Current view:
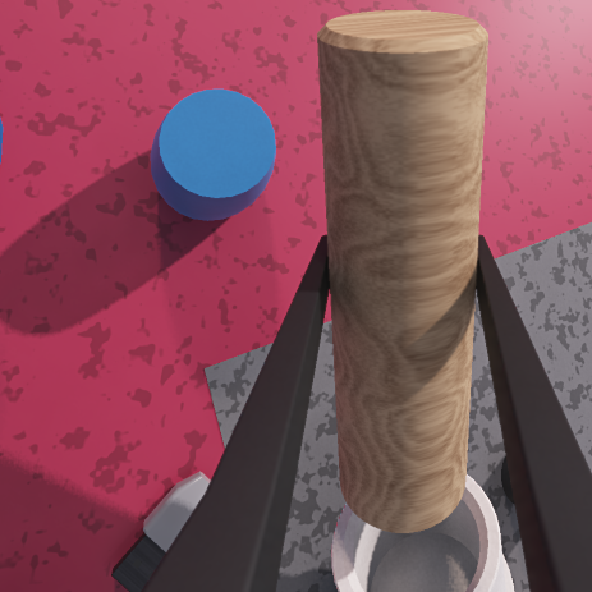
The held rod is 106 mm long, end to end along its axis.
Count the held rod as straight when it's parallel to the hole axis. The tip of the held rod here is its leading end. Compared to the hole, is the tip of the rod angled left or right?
Left.

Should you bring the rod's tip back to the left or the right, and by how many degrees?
The right, 9.2°

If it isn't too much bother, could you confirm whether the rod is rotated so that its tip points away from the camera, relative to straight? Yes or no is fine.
No

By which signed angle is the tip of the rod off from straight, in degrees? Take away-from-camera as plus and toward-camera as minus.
-6.1°

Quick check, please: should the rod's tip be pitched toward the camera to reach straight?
No

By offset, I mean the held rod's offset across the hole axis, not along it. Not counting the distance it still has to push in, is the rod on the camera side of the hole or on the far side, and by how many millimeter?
On the far side, 8 mm.

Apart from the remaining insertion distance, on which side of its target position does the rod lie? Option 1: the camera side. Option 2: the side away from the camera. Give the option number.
2

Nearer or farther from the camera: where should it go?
nearer
